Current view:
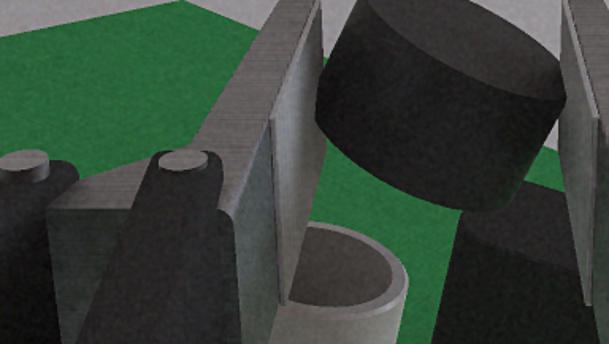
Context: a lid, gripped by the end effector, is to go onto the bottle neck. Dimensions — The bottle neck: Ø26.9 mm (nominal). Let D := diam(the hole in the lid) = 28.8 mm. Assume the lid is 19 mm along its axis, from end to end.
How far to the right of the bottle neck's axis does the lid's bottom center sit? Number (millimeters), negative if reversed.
10.1
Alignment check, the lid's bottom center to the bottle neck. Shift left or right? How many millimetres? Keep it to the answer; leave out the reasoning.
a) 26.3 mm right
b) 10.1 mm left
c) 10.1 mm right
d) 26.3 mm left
b
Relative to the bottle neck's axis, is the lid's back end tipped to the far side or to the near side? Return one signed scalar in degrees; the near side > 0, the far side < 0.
1
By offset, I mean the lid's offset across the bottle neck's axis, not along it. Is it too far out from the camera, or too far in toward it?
Too far out from the camera, 6.8 mm.
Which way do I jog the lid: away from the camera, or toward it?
toward
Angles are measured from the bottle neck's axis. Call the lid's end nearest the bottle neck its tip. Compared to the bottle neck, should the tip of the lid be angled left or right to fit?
Right.
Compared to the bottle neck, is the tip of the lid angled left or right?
Left.
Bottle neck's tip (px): [316, 264]
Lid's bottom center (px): [413, 143]
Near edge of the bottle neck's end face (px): [304, 311]
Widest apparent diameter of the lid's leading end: 227 px
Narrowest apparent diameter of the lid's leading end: 89 px
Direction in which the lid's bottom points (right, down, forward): [-0.44, 0.85, 0.27]
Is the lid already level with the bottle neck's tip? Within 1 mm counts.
No
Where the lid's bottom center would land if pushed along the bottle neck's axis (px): [389, 254]
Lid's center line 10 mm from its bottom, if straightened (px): [426, 80]
